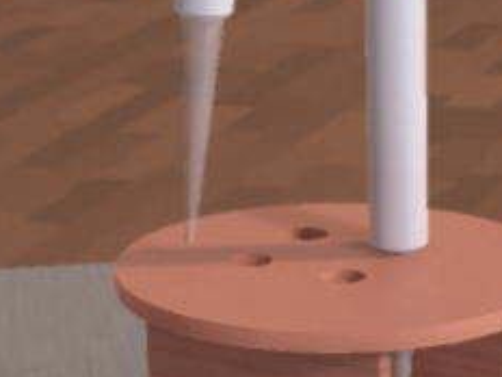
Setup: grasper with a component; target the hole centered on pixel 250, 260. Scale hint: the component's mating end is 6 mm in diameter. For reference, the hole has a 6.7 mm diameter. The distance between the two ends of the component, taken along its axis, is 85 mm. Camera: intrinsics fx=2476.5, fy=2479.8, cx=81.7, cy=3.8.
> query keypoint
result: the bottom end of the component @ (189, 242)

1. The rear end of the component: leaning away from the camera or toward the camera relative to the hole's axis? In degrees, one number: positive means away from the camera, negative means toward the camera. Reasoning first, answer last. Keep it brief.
If it were straight, the component would be seen about 74° from end-on
It's seen about 74° from end-on
Its rear end leans 74 - 74 = 0°
Final answer: 0
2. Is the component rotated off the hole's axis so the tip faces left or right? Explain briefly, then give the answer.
Tip at (189, 242)
30 mm back along its center line: (201, 43)
If it were straight, that would be at (183, 43)
The difference has a component of 17.2 px right
At about 6.89 px/mm, that's 17.2 / 6.89 = 2.5 mm
Its rear end leans asin(2.5 / 30) = 5° that way, so its tip points left
Final answer: Left
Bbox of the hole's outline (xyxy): [227, 253, 272, 266]
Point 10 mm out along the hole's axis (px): (248, 194)
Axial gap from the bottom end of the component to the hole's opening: 2.5 mm
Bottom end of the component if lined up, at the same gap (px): (249, 243)
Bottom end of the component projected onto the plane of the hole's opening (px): (190, 259)
